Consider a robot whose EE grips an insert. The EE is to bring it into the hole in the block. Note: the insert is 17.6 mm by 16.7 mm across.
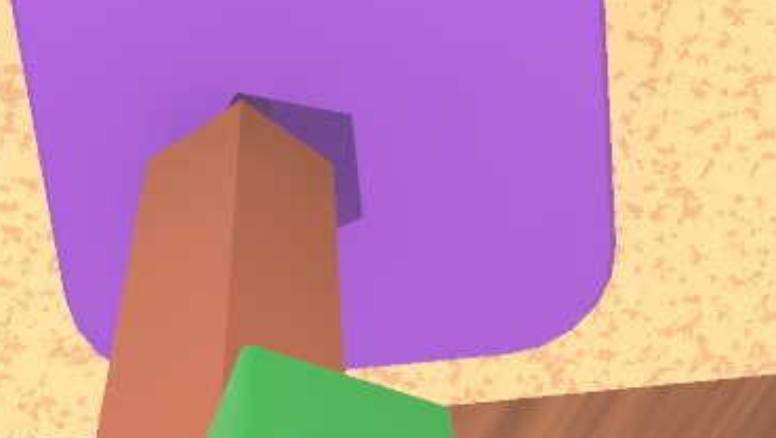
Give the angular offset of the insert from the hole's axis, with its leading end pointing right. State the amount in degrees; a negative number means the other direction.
-1

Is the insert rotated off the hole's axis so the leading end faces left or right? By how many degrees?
left, 1°

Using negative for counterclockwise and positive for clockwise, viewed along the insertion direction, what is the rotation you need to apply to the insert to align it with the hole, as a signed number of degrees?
-26°

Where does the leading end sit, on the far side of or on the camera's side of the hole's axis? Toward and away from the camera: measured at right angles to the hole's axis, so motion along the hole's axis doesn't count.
far side

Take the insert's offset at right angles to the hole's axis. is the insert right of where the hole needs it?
no

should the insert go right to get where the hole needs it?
yes

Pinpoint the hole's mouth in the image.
(278, 174)

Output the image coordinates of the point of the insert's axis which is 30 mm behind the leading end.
(229, 360)

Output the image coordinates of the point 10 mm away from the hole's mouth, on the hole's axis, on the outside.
(275, 224)

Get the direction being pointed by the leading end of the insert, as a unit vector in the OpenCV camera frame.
[-0.06, -0.35, 0.94]

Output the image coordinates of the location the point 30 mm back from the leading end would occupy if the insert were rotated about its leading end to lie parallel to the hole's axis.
(220, 361)

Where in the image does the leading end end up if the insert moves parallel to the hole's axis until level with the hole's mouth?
(240, 178)
